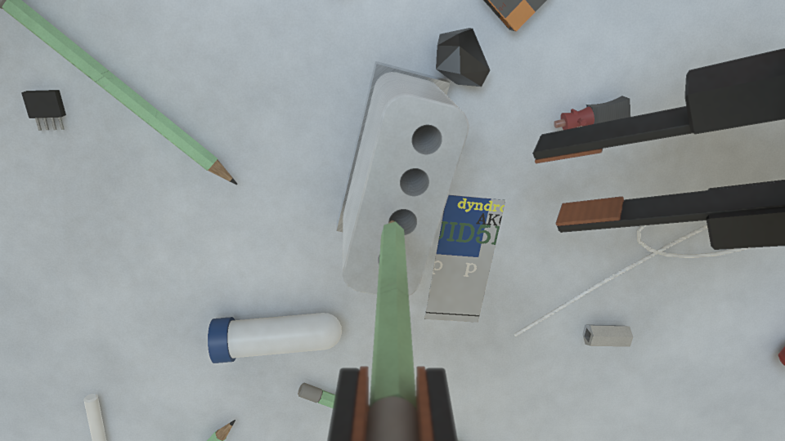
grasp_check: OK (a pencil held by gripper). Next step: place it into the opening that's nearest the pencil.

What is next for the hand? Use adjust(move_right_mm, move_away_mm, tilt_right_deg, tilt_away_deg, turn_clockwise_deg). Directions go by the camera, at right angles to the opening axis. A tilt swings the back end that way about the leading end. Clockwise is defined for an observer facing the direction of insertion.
adjust(4.0, 1.6, 3, 8, 0)
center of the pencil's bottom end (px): (392, 221)
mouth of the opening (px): (402, 222)
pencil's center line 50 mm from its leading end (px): (392, 265)
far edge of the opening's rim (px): (405, 235)
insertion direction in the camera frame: [-0.08, -0.40, 0.91]
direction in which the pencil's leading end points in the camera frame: [0.00, -0.28, 0.96]
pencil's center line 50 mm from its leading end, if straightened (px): (405, 284)
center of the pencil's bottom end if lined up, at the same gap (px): (402, 222)
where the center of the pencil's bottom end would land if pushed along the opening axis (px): (392, 221)
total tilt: 8.9°
